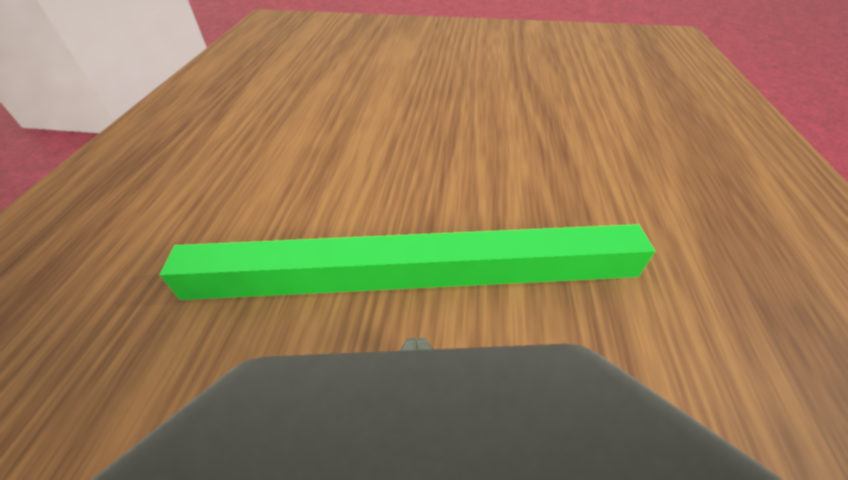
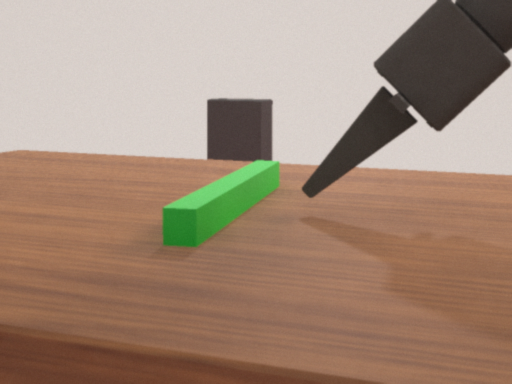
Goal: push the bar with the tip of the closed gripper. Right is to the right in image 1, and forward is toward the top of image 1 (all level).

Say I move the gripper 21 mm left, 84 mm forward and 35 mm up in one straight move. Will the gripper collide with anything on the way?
No.

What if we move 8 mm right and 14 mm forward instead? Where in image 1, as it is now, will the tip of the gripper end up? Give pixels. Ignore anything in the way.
[434, 319]

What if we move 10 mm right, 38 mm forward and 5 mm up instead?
[438, 269]
